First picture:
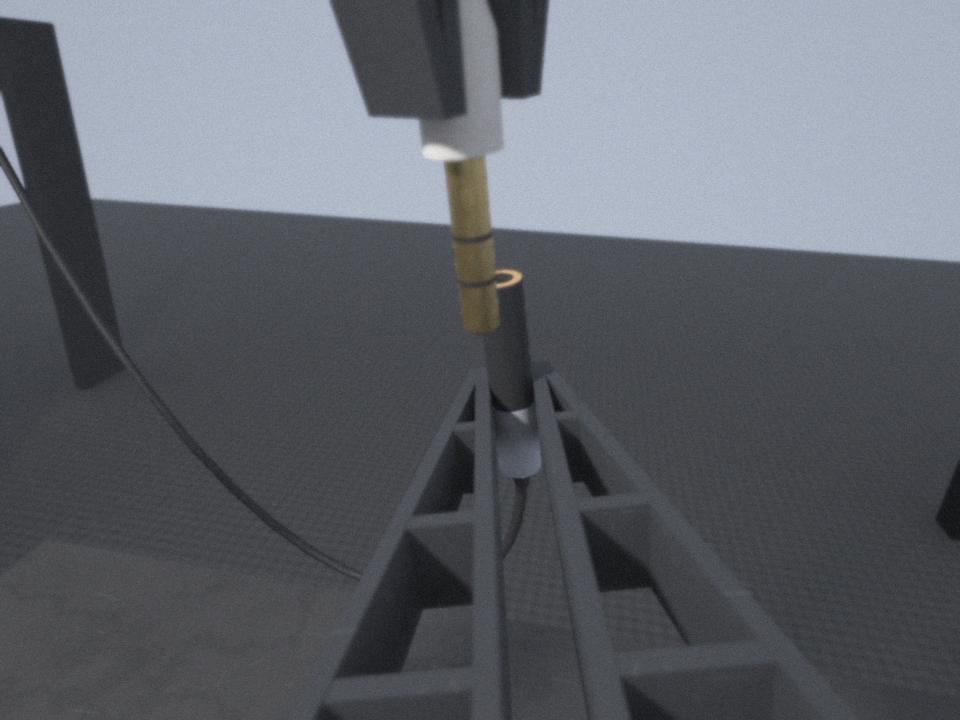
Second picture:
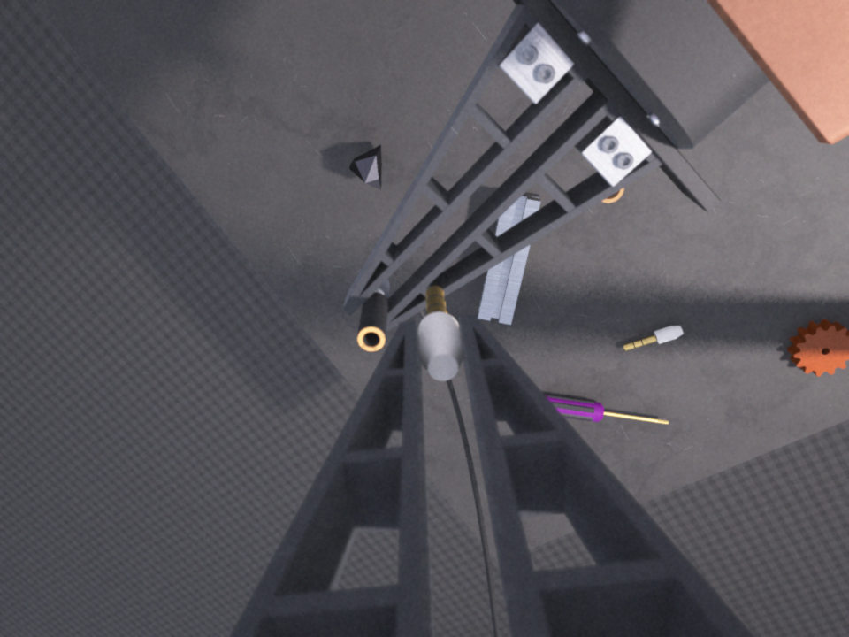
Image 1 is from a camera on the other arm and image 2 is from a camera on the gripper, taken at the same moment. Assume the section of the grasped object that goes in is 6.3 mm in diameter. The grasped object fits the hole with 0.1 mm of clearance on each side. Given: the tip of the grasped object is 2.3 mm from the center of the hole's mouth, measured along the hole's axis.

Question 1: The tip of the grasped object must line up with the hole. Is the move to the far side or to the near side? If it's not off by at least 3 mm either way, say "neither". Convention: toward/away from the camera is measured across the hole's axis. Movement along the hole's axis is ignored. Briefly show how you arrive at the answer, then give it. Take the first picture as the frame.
The first picture: leading end at x=481, y=329, hole at x=498, y=278
The second picture: leading end at x=434, y=293, hole at x=371, y=339
Let g be the gap along the axis, d the offset away from the first picture's camera, and s the offset to the right in the first picture
s ≈ -4.4 mm
In the first picture it looks -8.2 mm out along the axis: 0.94 g + 0.35 d + 0.01 s = -8.2
In the second picture it looks -18.4 mm out along the axis: 0.49 g + 0.73 d - 0.48 s = -18.4
Solving: g = 2.4 mm, d = -29.7 mm
So: far side

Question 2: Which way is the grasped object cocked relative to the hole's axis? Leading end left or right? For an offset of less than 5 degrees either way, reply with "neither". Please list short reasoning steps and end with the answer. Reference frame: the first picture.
Leading end at x=481, y=329
30 mm back along its center line: x=463, y=150
If it were straight, that would be at x=457, y=149
The difference has a component of 5.9 px right
At about 6.67 px/mm, that's 5.9 / 6.67 = 0.9 mm
Its rear end leans asin(0.9 / 30) = 2° that way, so its leading end points left
So: neither

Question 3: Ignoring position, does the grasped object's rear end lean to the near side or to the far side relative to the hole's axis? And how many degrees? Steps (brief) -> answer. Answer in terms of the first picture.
If it were straight, the grasped object would be seen about 65° from end-on
It's seen about 63° from end-on
Its rear end leans 65 - 63 = 2° to the near side, so its leading end points to the far side
So: 2 degrees to the near side
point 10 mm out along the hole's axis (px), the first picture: x=493, y=233
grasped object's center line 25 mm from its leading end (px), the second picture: x=438, y=323
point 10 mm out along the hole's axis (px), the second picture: x=369, y=353
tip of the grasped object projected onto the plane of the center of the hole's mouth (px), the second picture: x=434, y=290
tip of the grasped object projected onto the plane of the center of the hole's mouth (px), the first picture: x=483, y=341

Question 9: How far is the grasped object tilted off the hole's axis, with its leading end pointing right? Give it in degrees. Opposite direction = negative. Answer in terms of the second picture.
0
